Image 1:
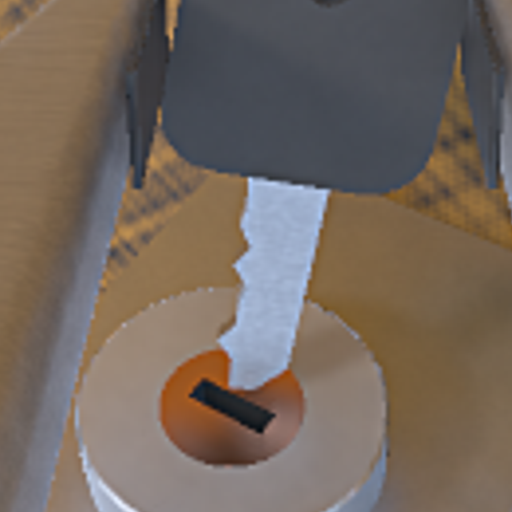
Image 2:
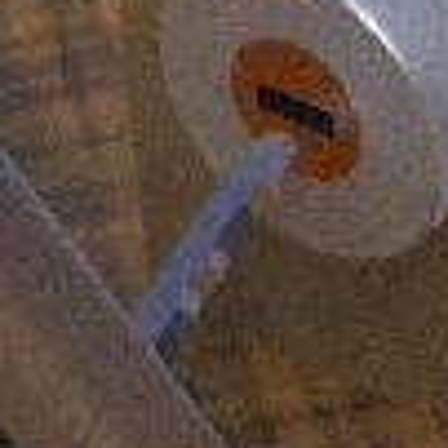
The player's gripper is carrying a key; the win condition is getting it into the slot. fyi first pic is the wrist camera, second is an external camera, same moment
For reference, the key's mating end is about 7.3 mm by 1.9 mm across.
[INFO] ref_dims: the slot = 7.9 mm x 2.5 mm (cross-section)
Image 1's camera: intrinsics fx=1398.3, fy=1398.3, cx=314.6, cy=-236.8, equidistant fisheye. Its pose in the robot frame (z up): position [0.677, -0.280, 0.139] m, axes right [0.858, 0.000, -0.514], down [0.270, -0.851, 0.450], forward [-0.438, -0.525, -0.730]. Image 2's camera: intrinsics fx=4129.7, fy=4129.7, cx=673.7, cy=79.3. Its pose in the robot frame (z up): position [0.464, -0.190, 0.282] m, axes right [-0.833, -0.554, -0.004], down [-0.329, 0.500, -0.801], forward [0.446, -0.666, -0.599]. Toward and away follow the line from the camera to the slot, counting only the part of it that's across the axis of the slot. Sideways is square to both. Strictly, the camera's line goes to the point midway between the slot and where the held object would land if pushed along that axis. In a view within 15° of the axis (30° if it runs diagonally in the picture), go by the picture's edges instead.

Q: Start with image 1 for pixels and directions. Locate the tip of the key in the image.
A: x=241, y=382

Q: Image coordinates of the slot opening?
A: x=231, y=406

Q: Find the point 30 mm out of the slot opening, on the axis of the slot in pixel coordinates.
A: x=214, y=197

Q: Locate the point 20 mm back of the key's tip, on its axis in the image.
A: x=281, y=197

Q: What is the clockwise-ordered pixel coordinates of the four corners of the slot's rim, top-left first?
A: x=203, y=377, x=276, y=415, x=261, y=435, x=187, y=396

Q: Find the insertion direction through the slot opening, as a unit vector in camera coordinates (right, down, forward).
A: [0.00, 0.85, 0.52]

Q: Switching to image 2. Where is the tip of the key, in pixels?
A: x=284, y=138

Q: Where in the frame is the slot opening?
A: x=296, y=109

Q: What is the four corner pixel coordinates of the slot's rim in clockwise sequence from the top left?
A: x=255, y=80, x=334, y=113, x=336, y=138, x=258, y=105

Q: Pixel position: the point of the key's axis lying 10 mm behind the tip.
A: x=217, y=238

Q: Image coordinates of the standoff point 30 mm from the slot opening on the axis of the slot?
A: x=50, y=311

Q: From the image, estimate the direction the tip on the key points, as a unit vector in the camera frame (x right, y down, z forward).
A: [0.49, -0.78, 0.38]

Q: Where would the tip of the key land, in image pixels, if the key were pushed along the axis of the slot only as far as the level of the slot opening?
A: x=298, y=127

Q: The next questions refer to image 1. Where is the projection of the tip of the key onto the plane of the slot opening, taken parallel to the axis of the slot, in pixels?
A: x=241, y=392

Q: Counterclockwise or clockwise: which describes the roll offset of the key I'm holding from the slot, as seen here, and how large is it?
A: Counterclockwise, 31°.

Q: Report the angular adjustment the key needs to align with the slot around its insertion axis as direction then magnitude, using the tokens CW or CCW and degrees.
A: CW 31

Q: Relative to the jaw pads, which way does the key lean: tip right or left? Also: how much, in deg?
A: 11 degrees left

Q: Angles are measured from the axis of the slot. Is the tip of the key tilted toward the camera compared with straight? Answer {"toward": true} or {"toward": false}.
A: {"toward": true}

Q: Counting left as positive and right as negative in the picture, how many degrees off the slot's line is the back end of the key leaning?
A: -13°

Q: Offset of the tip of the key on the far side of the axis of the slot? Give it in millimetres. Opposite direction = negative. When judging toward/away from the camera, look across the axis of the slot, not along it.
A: 1

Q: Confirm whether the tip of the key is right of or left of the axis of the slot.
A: right

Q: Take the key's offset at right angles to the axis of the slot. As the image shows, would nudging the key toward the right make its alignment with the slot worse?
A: Yes
